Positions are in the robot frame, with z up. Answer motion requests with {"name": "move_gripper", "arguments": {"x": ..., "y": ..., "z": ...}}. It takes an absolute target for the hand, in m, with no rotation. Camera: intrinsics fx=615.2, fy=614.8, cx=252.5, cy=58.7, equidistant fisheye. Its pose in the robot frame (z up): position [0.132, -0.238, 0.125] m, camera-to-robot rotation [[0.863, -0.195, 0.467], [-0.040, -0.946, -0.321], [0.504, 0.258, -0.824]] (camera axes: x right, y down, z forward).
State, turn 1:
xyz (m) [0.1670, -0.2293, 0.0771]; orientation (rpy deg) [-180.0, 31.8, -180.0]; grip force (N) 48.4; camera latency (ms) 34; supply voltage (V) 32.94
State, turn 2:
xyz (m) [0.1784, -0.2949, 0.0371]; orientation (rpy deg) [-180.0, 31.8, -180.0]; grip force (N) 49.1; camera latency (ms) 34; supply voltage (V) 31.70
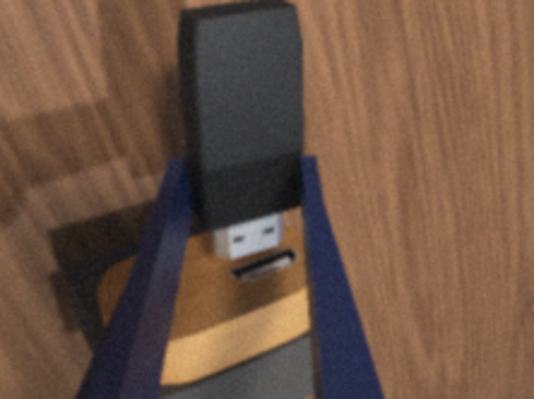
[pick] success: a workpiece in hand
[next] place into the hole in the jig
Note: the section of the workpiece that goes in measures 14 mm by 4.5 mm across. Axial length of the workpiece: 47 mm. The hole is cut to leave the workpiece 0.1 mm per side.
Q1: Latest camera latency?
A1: 34 ms
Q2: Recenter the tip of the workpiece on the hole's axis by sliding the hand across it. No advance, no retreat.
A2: {"name": "move_gripper", "arguments": {"x": 0.1826, "y": -0.2949, "z": 0.0358}}
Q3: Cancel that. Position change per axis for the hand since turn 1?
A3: [0.0114, -0.0656, -0.0400]
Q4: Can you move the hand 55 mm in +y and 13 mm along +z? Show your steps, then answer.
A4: Now at [0.1784, -0.2949, 0.0371]
Move by [0.0000, 0.0550, 0.0130]
x: 0.1784 + 0.0000 = 0.1784
y: -0.2949 + 0.0550 = -0.2399
z: 0.0371 + 0.0130 = 0.0501
=> {"name": "move_gripper", "arguments": {"x": 0.1784, "y": -0.2399, "z": 0.0501}}
